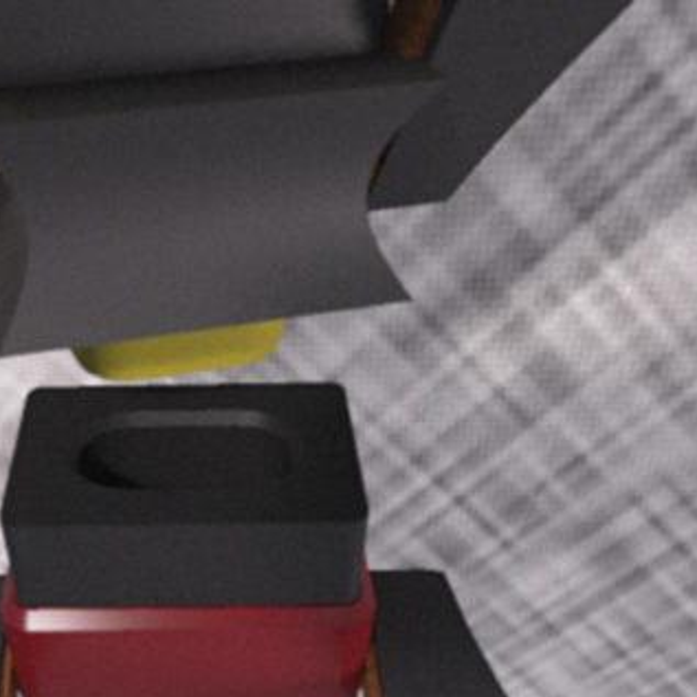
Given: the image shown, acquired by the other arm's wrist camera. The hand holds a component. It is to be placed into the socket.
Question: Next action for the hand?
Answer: Turn the component 14° clockwise, as seen from its back end. Shift the component 6.0 mm toward the viewer. Then slide it straight in.
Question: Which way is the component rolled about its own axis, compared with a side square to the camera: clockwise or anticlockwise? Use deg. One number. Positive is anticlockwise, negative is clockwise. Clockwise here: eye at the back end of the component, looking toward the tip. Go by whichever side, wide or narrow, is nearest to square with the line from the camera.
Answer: +12
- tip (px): (177, 347)
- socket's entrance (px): (184, 447)
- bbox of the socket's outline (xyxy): [77, 416, 292, 482]
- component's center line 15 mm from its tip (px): (171, 146)
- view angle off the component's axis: 61°
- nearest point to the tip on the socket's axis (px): (182, 387)
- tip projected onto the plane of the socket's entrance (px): (179, 406)
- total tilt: 0°
